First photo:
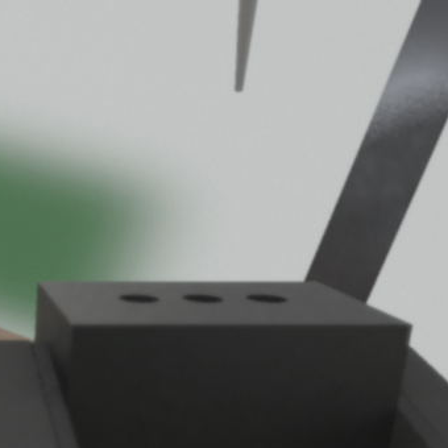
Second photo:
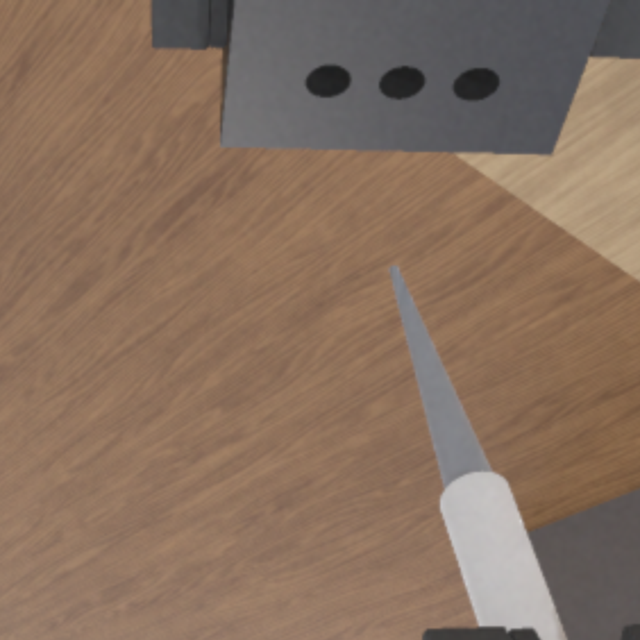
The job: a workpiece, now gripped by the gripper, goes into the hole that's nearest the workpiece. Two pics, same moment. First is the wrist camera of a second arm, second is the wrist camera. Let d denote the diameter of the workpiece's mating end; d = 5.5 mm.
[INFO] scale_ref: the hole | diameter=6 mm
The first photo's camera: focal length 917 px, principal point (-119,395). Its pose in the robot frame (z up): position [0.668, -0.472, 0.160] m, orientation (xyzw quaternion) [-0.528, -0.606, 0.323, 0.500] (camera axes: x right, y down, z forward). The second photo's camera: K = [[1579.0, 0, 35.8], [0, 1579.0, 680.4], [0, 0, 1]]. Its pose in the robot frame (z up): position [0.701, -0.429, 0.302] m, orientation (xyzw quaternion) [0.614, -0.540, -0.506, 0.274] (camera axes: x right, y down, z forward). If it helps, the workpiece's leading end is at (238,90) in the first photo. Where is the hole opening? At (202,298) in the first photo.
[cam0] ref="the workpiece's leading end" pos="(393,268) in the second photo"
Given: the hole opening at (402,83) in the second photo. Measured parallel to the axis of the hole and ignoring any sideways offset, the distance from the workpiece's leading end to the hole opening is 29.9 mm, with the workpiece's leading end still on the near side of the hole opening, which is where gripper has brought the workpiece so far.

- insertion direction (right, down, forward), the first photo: [0.00, 0.95, 0.32]
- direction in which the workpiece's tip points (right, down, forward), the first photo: [0.13, 0.79, 0.60]

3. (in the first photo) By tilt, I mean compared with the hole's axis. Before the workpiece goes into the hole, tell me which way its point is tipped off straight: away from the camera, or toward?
Away
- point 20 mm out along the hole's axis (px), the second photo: (405,205)

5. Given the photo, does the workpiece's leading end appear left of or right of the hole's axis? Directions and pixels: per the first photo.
right

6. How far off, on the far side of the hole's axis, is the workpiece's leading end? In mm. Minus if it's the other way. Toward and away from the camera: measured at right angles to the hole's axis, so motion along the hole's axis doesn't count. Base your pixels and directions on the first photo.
0.6

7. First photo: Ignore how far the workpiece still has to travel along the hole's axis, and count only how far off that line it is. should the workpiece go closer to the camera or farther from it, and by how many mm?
closer to the camera, 0.6 mm
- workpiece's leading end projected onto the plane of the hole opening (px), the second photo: (388,82)
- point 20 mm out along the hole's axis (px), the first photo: (218,162)
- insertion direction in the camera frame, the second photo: [0.06, -0.92, 0.38]
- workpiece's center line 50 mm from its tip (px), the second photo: (492,547)
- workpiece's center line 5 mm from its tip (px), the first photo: (242,54)
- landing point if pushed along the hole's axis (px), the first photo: (214,298)
